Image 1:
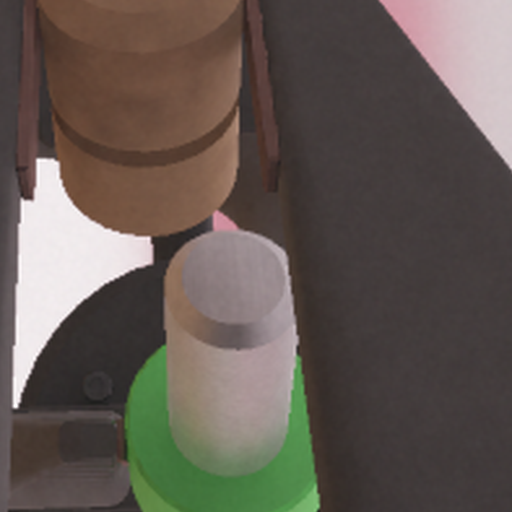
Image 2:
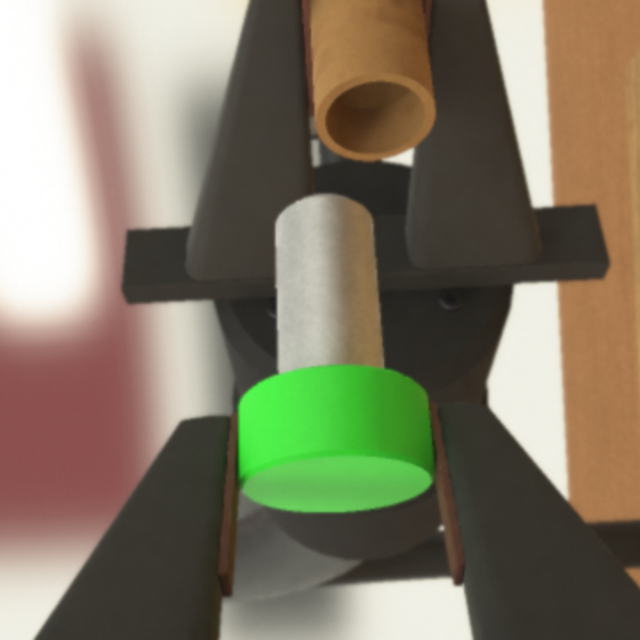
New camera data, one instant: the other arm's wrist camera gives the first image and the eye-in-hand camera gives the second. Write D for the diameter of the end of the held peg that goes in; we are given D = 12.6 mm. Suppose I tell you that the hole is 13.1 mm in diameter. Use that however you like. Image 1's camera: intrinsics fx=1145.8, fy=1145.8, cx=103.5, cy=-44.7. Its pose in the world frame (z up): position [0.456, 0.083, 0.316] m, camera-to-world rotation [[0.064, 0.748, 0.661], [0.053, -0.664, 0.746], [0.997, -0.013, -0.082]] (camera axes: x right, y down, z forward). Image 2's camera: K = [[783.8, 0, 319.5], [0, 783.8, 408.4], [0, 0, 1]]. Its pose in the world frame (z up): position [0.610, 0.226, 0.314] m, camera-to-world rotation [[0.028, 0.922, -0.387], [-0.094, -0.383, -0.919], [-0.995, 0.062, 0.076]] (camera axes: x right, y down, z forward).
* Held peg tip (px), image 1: x=233, y=277
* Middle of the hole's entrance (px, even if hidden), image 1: x=147, y=161
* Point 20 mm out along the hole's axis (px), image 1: x=153, y=287
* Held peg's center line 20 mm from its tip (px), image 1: x=229, y=386
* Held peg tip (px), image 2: x=323, y=216
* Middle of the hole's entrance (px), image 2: x=375, y=119
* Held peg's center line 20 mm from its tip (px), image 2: x=330, y=353
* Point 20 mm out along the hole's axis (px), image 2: x=386, y=248
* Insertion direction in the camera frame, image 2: [-0.04, -0.92, 0.39]
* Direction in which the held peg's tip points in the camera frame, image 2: [-0.04, -0.92, 0.39]
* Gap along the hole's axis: 11.4 mm
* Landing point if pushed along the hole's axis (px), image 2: x=320, y=147
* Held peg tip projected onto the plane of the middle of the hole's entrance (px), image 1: x=236, y=202
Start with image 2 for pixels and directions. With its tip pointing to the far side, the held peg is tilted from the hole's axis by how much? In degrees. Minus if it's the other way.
0
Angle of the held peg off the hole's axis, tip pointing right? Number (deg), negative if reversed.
0
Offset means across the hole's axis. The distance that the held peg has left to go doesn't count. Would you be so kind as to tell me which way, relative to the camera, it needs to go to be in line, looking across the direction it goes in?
Toward the camera
